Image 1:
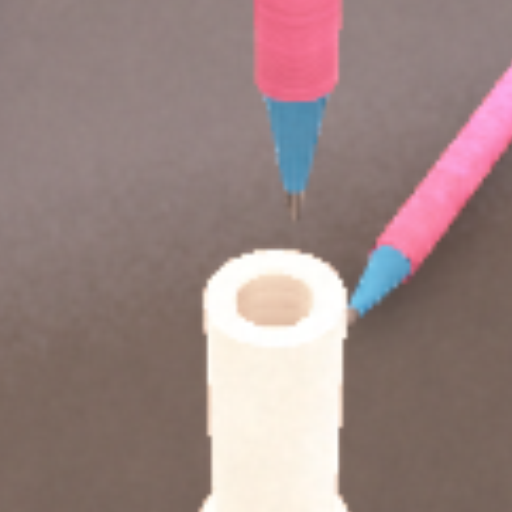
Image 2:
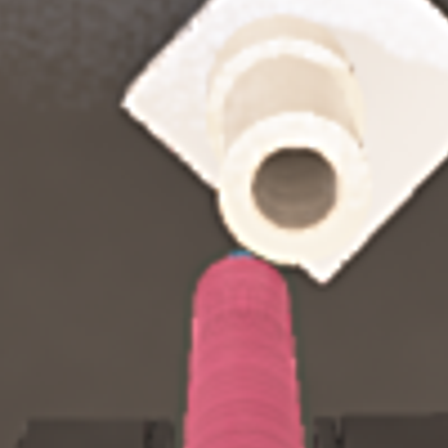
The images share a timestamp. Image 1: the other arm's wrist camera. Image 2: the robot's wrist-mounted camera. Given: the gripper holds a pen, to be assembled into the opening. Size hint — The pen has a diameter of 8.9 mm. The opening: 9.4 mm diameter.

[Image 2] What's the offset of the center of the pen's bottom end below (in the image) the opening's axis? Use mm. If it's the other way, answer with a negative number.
5.4
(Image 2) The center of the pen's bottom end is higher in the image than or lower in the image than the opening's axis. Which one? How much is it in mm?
lower, 5.4 mm
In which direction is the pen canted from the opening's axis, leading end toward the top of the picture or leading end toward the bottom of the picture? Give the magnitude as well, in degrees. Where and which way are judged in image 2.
0.0°
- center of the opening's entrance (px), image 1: (274, 297)
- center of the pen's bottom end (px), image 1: (294, 218)
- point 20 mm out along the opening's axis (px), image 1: (275, 160)
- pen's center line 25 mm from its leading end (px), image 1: (297, 35)
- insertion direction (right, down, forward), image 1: [0.07, 0.64, 0.76]
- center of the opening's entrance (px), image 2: (295, 188)
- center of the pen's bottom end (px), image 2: (241, 250)
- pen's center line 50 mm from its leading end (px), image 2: (243, 402)
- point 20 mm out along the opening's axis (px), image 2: (302, 233)
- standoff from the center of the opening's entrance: 5.3 mm
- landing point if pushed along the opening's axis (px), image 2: (240, 238)
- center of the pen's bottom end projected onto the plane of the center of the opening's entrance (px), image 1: (293, 253)
